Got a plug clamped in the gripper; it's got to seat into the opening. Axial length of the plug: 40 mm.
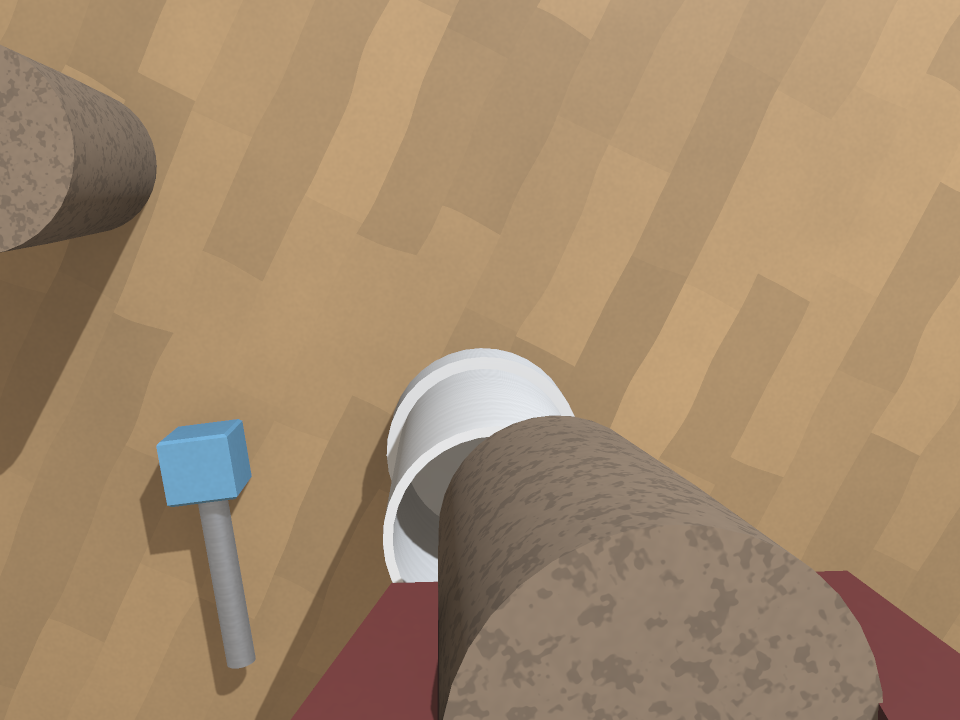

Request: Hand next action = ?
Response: Tilt the plug's rear end 3° left, pivoting on its tip. Move the plug 6 mm left and 7 mm farther from the camera. Then slide it straight in.
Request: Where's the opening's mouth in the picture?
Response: (498, 538)
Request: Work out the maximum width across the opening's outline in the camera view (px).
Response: 211 px
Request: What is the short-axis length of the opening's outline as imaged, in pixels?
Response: 199 px
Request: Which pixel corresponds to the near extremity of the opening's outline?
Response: (473, 439)
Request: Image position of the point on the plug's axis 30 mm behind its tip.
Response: (626, 666)
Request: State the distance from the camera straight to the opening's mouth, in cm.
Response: 11.7 cm
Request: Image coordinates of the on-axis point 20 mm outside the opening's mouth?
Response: (509, 607)
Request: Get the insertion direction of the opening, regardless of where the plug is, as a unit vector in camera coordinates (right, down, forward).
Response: [-0.04, -0.16, 0.99]
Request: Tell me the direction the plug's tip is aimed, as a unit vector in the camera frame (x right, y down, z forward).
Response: [-0.09, -0.14, 0.99]
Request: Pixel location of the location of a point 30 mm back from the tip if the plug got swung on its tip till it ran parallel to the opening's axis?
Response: (603, 675)
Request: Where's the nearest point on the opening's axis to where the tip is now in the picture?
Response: (510, 608)
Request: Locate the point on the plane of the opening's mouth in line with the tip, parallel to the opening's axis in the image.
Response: (534, 471)
